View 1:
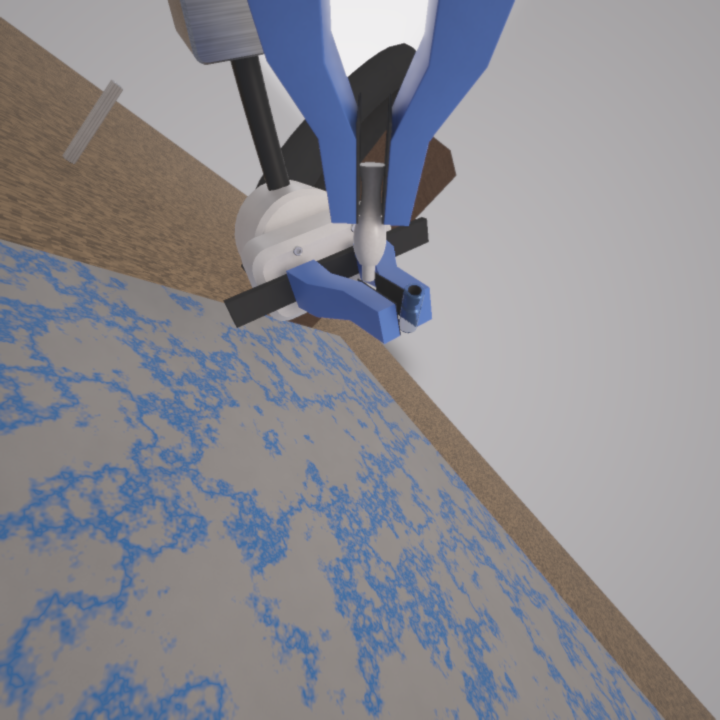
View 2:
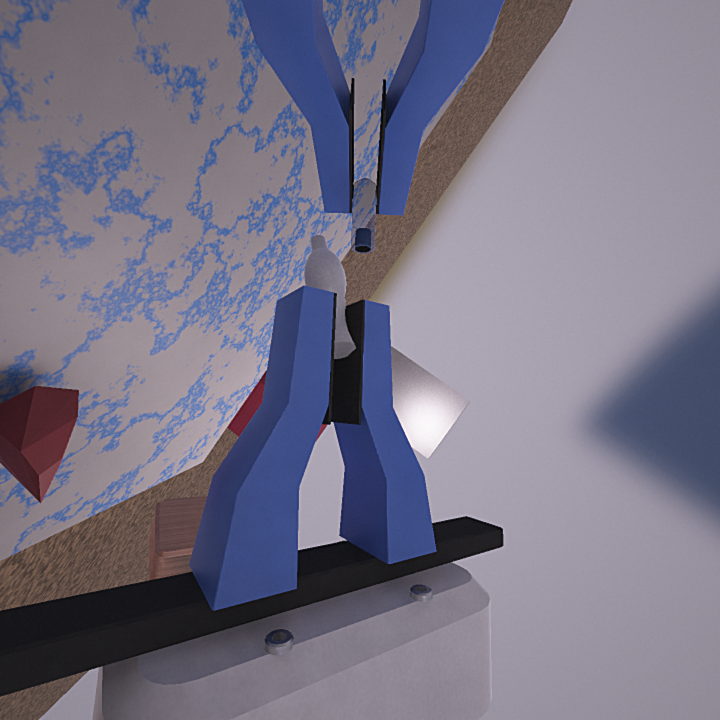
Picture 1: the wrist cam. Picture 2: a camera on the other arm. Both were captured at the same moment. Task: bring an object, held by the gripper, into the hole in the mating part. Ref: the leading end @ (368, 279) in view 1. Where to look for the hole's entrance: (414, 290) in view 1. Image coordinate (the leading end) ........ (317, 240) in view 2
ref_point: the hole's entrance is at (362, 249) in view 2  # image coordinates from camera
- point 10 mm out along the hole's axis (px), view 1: (418, 270)
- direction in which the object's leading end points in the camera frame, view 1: [-0.02, 0.82, 0.57]
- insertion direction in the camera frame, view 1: [-0.01, 0.53, 0.85]
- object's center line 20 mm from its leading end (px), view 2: (328, 293)
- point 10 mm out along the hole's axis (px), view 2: (361, 278)
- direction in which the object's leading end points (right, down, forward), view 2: [-0.19, -0.87, 0.46]
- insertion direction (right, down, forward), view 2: [0.04, -0.99, 0.15]
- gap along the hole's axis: 2.9 mm
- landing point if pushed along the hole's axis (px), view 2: (318, 231)
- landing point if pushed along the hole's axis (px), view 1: (367, 284)

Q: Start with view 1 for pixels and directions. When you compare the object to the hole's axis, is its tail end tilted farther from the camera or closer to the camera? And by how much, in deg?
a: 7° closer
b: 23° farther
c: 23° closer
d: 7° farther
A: b

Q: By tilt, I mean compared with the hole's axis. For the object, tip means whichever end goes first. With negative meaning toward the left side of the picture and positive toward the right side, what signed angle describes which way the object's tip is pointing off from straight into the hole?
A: +2°

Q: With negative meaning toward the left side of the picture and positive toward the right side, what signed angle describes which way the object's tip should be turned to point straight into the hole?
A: -2°

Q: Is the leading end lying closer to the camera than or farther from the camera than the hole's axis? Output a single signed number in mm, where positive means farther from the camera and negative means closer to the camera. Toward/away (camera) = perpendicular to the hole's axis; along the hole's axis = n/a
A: 0.3
